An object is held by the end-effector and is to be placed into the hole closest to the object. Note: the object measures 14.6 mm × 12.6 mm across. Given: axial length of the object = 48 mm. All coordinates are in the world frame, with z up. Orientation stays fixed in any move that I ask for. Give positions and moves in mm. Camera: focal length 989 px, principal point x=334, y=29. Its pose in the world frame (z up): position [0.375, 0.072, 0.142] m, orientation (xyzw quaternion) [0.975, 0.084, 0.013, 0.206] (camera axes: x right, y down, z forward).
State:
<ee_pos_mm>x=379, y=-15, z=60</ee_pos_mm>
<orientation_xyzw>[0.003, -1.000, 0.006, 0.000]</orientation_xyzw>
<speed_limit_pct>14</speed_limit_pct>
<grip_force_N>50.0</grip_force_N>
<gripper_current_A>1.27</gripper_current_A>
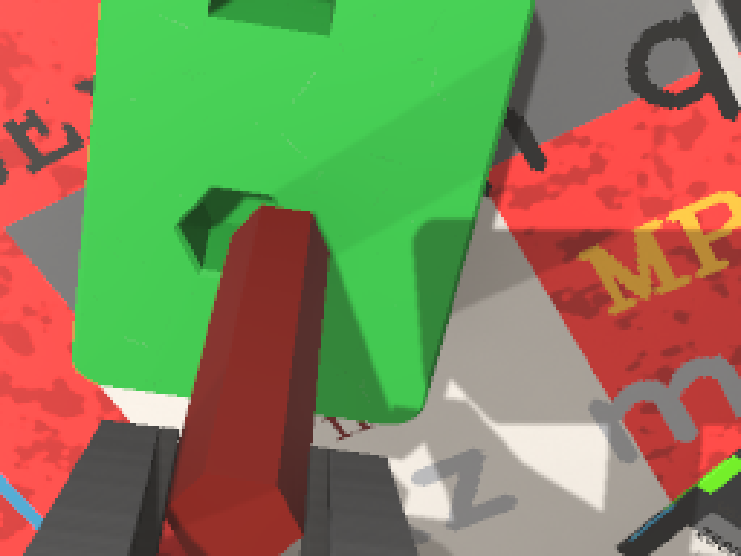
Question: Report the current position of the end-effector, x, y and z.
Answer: x=379, y=-15, z=60
